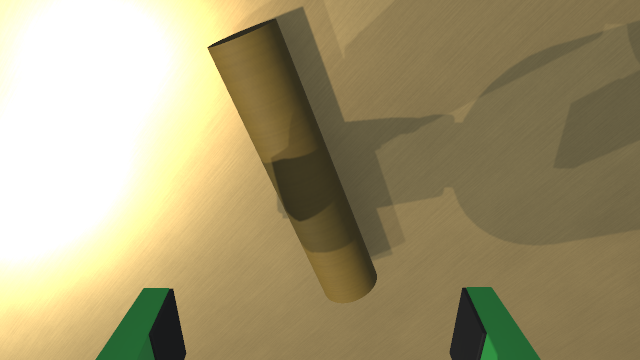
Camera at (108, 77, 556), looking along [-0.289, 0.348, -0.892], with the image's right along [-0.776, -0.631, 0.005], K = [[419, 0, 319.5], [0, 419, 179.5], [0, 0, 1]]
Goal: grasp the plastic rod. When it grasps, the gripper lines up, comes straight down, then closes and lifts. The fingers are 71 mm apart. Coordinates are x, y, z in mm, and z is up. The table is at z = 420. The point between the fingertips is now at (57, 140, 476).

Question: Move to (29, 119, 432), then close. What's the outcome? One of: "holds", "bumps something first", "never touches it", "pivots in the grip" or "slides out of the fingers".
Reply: bumps something first

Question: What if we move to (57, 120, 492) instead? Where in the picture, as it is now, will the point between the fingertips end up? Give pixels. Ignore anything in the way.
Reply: (380, 324)
